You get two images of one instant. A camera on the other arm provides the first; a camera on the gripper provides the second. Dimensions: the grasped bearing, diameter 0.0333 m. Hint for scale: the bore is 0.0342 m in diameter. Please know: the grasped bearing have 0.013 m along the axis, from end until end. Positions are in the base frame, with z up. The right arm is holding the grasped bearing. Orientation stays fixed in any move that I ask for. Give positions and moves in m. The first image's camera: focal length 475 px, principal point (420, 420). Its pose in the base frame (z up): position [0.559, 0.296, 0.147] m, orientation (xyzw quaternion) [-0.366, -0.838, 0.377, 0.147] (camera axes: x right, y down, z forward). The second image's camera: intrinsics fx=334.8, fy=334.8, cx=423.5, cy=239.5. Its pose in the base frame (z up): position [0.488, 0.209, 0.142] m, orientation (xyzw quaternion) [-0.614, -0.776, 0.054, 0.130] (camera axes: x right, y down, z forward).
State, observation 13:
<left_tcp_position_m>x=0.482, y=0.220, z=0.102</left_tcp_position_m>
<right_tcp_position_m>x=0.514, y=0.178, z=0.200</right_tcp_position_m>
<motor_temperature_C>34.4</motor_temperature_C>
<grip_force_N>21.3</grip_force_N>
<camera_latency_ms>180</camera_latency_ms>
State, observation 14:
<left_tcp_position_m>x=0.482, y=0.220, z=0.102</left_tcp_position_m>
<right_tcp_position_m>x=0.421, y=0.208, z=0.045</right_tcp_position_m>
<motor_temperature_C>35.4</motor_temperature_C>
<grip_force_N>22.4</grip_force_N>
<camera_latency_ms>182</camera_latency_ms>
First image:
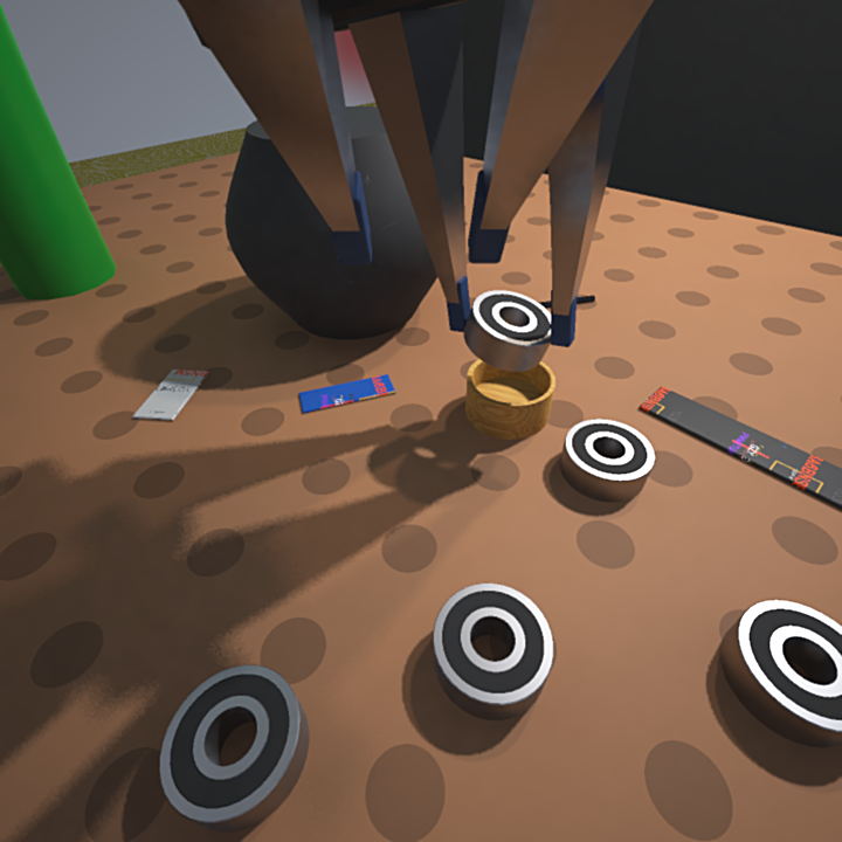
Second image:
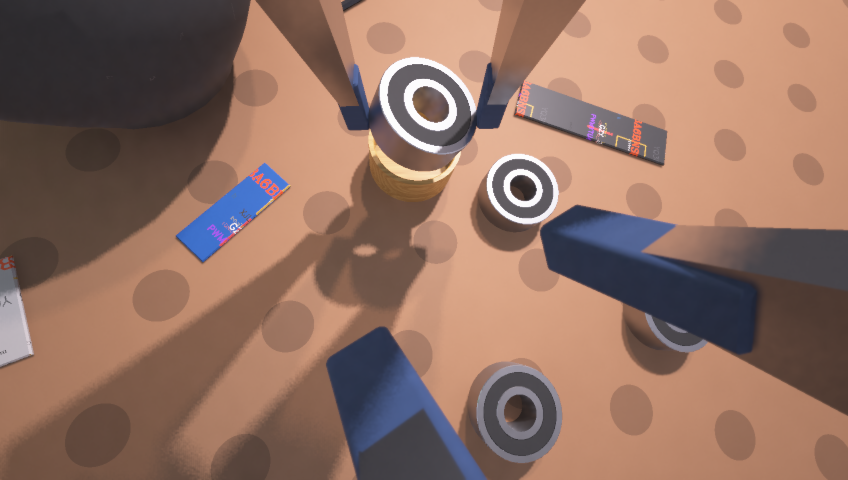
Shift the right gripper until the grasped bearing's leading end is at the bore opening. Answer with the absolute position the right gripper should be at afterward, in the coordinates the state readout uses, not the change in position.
x=0.414, y=0.209, z=0.023
